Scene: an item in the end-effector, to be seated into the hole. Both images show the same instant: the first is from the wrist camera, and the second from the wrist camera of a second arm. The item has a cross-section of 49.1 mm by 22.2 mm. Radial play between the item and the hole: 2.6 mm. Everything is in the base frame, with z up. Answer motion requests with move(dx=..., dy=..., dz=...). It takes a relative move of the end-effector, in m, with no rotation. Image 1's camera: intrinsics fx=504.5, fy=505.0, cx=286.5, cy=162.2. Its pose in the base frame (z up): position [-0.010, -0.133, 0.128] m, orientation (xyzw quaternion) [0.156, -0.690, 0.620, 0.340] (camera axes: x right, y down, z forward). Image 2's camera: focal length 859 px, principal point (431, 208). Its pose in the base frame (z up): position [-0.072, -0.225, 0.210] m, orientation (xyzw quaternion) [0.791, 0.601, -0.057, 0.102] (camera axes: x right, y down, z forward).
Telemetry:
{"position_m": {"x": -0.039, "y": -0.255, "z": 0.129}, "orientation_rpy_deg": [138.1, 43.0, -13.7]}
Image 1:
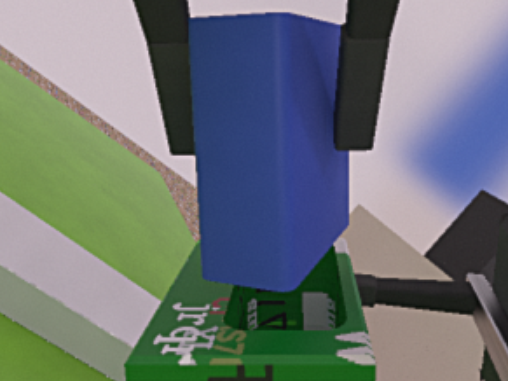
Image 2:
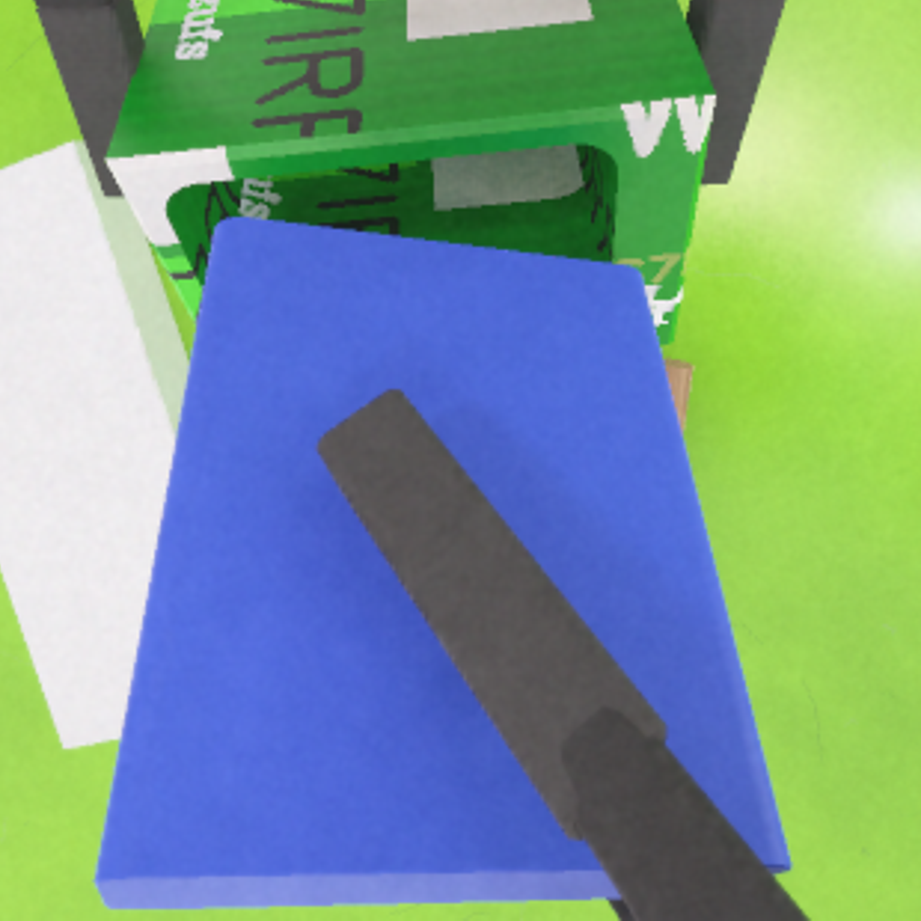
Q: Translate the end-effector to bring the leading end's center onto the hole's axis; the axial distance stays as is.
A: move(dx=-0.001, dy=-0.002, dz=0.001)
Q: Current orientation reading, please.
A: [138.1, 43.0, -13.7]
